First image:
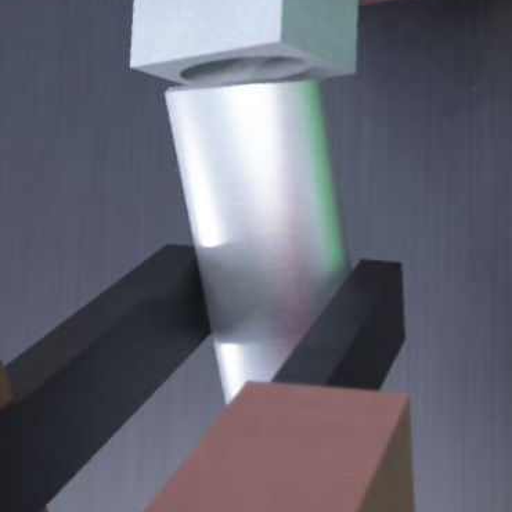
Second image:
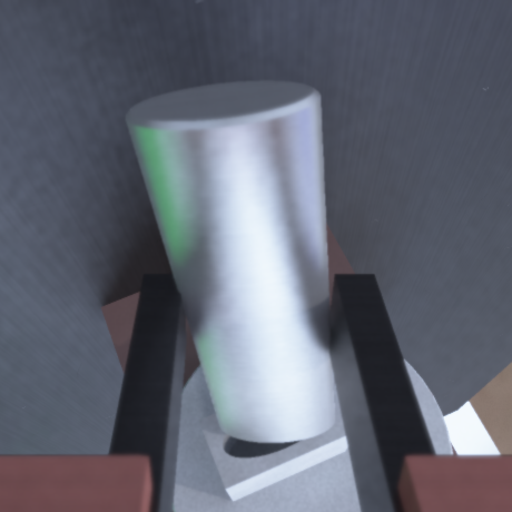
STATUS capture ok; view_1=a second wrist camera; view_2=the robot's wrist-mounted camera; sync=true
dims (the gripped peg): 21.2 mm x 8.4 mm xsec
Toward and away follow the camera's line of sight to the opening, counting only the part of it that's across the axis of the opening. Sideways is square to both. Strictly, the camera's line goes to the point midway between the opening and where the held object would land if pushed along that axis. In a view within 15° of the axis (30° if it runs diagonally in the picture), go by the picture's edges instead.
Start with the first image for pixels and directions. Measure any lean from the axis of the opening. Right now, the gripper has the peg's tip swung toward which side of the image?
Left

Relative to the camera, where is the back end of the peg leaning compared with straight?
Away from the camera
